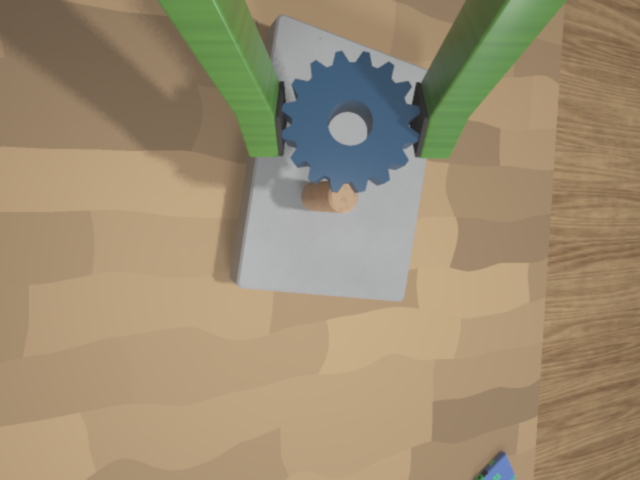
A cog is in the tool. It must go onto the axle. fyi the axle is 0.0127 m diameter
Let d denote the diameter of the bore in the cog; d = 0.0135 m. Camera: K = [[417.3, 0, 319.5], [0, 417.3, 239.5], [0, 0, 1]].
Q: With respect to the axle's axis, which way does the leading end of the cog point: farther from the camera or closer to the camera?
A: farther

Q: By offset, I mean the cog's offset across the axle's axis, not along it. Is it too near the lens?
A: Yes

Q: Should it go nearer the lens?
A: No

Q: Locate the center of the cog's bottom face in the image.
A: [347, 132]

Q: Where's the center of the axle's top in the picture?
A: [344, 196]

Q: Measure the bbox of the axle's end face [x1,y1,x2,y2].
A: [332, 181, 357, 210]

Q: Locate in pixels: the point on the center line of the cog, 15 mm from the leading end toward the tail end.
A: [350, 124]

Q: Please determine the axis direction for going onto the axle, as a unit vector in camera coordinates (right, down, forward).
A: [-0.41, -0.09, 0.91]

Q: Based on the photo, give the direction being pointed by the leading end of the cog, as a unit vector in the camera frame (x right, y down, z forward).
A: [0.01, -0.09, 1.00]

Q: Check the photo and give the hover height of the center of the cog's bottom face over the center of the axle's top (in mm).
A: 10 mm

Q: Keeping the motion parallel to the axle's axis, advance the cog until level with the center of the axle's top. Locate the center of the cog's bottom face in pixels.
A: [334, 136]

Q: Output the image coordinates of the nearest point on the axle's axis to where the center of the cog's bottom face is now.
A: [358, 195]

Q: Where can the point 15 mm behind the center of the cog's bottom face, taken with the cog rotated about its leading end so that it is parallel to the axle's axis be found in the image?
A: [370, 125]
